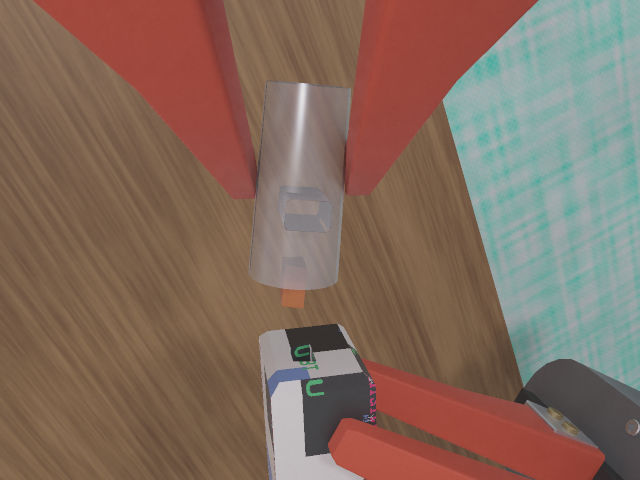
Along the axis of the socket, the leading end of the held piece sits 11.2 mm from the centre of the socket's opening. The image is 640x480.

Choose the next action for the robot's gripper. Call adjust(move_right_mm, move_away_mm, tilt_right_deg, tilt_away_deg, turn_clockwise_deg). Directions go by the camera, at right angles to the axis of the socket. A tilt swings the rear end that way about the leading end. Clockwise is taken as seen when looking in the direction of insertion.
adjust(1.8, -2.3, -7, -1, -2)
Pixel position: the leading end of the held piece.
(291, 301)
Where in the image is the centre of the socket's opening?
(301, 353)
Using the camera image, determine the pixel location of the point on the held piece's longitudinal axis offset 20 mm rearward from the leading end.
(298, 210)
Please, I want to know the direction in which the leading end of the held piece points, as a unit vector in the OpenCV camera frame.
[-0.09, 0.97, 0.24]
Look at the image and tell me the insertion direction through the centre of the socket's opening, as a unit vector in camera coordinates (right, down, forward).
[0.04, 0.96, 0.26]
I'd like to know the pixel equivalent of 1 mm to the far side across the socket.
2.1
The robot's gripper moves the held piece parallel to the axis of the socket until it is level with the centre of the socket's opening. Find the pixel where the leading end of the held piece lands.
(293, 349)
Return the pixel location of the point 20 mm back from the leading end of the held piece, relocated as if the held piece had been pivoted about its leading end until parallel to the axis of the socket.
(286, 211)
